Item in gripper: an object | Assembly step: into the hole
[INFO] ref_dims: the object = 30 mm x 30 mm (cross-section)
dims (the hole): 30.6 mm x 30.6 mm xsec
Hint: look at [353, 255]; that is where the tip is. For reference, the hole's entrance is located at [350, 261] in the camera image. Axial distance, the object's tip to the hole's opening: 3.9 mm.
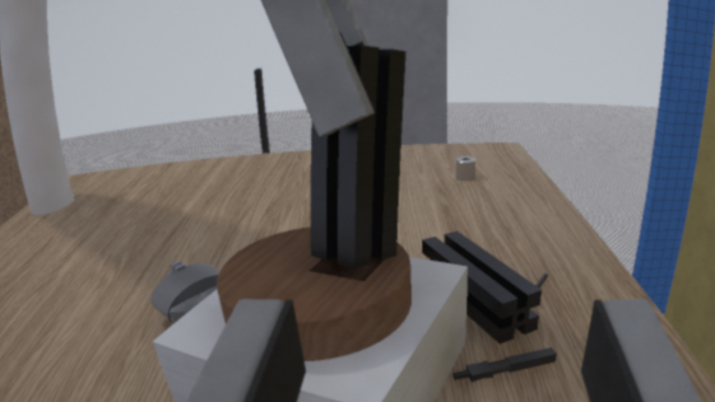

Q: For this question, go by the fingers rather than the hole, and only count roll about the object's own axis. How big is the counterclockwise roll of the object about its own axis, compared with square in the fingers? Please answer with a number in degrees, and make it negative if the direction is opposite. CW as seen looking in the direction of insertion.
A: -30

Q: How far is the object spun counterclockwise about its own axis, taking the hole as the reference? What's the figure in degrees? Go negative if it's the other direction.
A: -17

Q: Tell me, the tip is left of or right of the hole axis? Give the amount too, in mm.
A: 2.0 mm right

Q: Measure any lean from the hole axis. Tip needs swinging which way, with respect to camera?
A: Away from the camera.

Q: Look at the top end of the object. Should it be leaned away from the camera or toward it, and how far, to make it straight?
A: Toward the camera, 10 degrees
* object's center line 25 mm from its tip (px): [354, 205]
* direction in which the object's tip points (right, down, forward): [-0.06, 0.95, 0.32]
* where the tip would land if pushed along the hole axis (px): [354, 262]
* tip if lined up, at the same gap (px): [349, 254]
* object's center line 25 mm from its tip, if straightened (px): [350, 208]
